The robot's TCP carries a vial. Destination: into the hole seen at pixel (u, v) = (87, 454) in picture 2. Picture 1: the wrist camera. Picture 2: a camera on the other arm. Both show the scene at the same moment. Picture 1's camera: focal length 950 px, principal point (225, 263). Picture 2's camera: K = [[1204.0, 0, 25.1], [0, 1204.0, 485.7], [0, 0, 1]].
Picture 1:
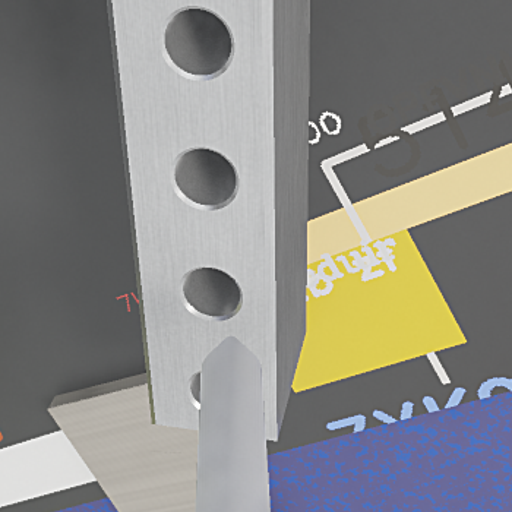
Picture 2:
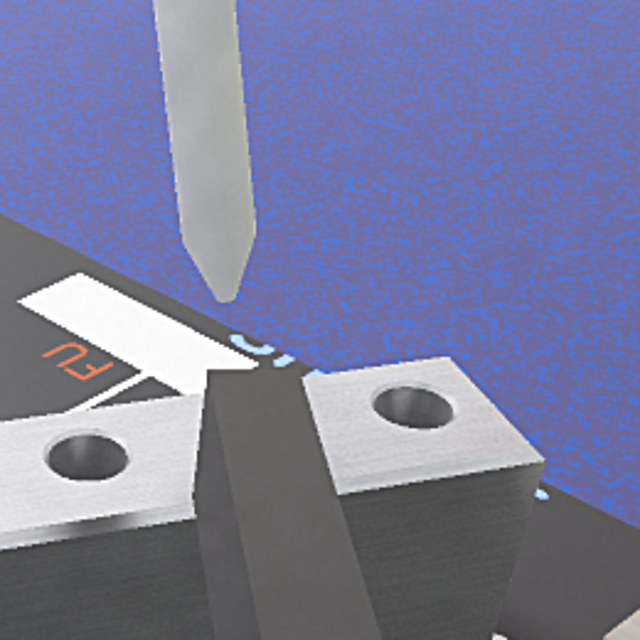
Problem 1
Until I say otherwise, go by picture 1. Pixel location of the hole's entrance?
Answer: (204, 179)

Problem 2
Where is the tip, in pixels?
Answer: (231, 342)

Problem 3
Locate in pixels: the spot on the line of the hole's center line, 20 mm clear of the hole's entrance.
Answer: (173, 237)

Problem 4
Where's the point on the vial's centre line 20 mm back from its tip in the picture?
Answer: (231, 410)

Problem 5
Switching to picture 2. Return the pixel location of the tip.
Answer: (226, 299)

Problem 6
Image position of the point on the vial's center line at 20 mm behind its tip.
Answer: (210, 156)

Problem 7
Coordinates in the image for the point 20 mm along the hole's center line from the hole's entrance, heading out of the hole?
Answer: (88, 332)

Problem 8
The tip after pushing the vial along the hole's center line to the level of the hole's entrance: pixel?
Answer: (217, 400)

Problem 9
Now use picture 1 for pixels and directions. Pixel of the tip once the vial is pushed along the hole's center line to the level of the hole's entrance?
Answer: (251, 286)

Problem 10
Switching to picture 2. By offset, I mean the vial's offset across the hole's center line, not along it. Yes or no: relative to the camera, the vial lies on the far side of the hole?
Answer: Yes

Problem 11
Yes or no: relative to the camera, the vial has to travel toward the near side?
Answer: Yes

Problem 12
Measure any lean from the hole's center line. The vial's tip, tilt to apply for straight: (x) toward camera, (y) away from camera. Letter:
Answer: y

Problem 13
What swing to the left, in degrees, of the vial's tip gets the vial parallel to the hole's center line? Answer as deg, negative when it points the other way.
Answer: 10

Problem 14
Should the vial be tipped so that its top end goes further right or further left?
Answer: right

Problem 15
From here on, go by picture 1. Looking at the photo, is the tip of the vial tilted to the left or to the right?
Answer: To the left.

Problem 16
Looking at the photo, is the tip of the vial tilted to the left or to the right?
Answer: To the left.

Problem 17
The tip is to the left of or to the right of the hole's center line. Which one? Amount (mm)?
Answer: 15.8 mm right

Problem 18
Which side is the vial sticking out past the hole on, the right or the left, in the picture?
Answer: right
